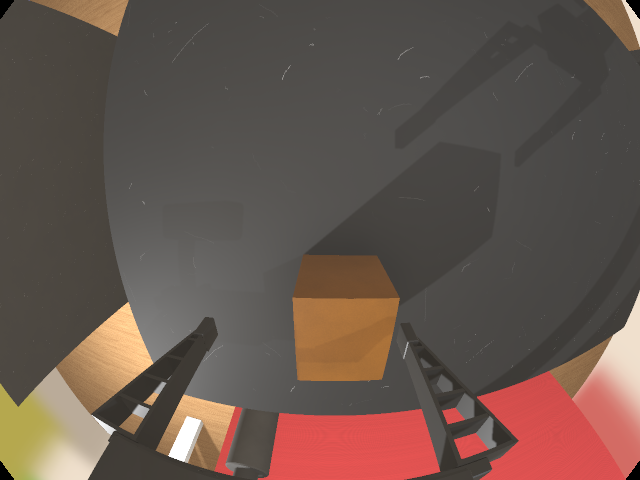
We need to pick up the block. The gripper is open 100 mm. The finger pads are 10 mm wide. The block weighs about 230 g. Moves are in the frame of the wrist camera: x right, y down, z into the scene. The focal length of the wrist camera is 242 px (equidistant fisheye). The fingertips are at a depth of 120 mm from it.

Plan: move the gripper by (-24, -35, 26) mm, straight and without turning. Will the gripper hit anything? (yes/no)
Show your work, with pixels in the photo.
Path of the gripper's tip: (304, 333) to (267, 262)
Height above the table: 75 mm to 41 mm
After 15 mm, a finger hits the block at (382, 318).
Answer: yes
